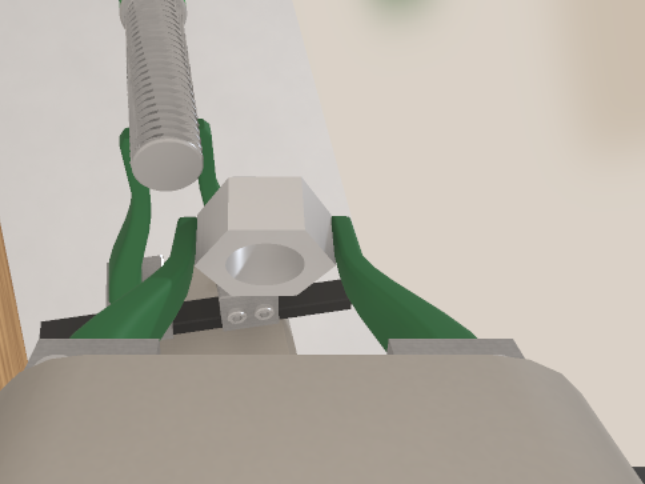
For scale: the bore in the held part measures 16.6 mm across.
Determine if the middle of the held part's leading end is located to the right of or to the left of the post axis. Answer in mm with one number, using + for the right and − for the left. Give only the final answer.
19
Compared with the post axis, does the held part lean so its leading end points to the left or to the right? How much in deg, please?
right, 9°
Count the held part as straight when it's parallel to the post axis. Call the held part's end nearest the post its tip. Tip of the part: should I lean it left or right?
Left.
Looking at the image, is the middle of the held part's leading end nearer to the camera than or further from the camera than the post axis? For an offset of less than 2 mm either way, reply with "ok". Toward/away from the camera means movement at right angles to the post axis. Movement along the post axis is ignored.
further
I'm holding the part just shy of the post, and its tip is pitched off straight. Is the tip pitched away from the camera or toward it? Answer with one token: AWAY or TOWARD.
TOWARD
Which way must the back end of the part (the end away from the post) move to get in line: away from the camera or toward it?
Toward it
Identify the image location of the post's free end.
(167, 167)
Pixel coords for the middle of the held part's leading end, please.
(263, 213)
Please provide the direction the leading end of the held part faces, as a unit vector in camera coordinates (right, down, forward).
[0.01, -0.82, 0.57]
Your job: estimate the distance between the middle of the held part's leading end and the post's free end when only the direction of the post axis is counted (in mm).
7 mm
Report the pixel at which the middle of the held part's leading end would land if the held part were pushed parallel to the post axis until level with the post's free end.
(258, 191)
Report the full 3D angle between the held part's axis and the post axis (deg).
10°
